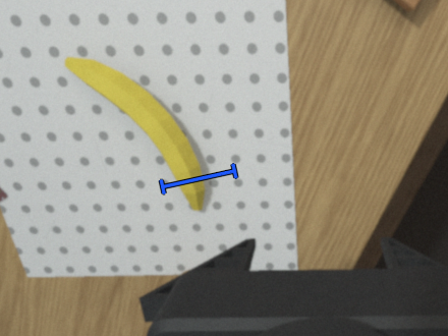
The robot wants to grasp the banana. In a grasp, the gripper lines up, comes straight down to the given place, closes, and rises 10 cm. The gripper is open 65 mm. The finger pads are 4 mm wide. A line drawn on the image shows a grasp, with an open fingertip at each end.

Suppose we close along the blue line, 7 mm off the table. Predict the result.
It's held firmly, and lifts cleanly.
